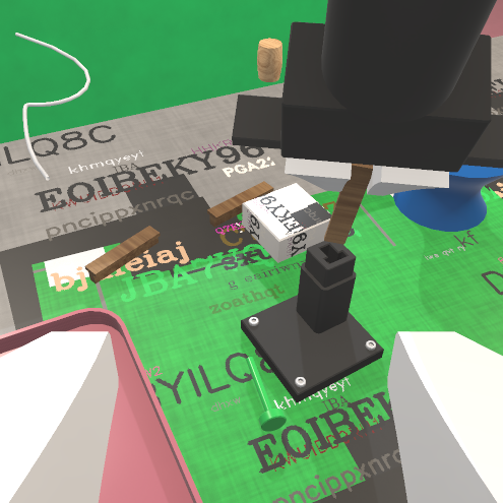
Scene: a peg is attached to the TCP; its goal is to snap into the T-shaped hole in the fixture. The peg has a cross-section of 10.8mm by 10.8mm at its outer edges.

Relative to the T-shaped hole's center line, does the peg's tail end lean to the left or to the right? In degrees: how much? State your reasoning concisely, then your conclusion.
Tip at (334, 234)
30 mm back along its center line: (349, 195)
If it were straight, that would be at (342, 188)
The difference has a component of 7.9 px to the right
At about 2.11 px/mm, that's 7.9 / 2.11 = 3.7 mm
Its tail end leans asin(3.7 / 30) = 7° that way, so its tip points to the left
=> Right, 7°
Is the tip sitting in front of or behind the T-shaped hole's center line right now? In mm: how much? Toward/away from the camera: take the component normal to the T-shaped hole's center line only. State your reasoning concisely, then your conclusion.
Tip at (334, 234), T-shaped hole at (331, 252)
Gap along the axis ≈ 12.6 mm
Pushed straight in, it lands at (331, 252)
Its miss has a component of 0.3 px away from the viewer
Scale that way ≈ 1.28 px/mm
Offset = 0.3 / 1.28 = 0.2 mm
=> Behind, 0.2 mm
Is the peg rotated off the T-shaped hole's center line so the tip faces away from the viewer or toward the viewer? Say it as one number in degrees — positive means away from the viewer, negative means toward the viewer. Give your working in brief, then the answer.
If it were straight, the peg would be seen about 49° from end-on
It's seen about 42° from end-on
Its tail end leans 49 - 42 = 7° toward the viewer, so its tip points away from the viewer
=> 7
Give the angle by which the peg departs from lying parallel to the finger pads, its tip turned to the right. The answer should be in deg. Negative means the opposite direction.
-7
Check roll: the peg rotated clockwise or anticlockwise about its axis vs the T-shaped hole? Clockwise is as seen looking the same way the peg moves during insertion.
Clockwise
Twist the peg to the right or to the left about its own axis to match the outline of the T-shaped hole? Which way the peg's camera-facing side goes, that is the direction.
Right
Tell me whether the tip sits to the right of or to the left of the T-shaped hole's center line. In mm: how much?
Right, 0.3 mm
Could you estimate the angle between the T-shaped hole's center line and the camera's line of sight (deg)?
47°
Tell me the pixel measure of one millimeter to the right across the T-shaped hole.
1.9
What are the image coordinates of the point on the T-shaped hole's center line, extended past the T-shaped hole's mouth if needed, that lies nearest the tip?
(334, 235)
